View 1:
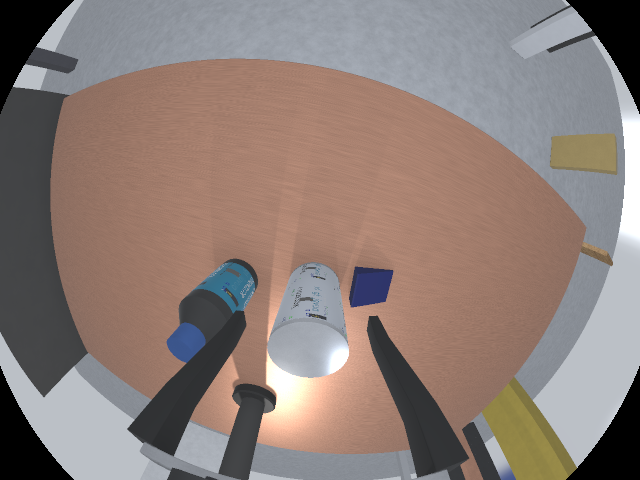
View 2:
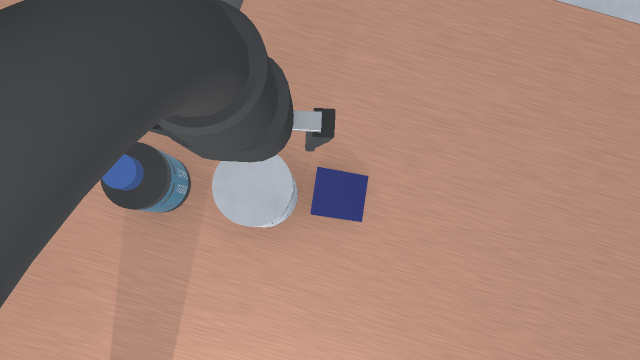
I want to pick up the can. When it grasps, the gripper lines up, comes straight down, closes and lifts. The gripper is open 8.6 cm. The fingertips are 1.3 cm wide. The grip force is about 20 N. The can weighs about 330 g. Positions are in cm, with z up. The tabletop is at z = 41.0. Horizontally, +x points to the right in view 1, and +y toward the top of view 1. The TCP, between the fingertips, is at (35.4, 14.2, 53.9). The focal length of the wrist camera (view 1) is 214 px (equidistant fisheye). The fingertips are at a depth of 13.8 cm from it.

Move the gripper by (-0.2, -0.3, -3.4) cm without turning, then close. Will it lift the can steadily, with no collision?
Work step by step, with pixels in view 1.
Open fingertips: (255, 298) and (357, 302)
Their height above the table: 9.5 cm
Way in: clear.
The fingers overlap it by 2.7 cm from their tips.
They meet a corner or a slope.
That's too steep for friction to hold.
Answer: No.
